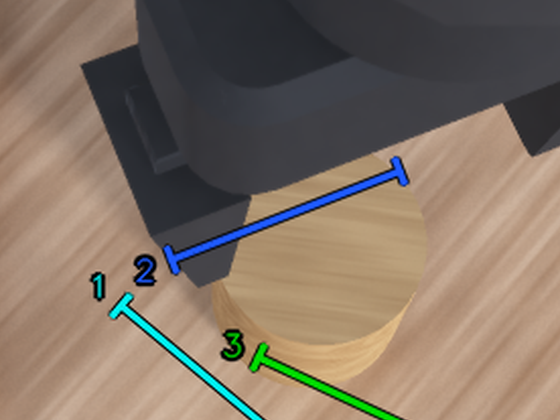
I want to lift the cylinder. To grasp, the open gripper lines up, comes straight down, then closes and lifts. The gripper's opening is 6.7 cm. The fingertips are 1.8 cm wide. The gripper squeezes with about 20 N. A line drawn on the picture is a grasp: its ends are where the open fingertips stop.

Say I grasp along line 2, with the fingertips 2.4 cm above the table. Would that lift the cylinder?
Yes
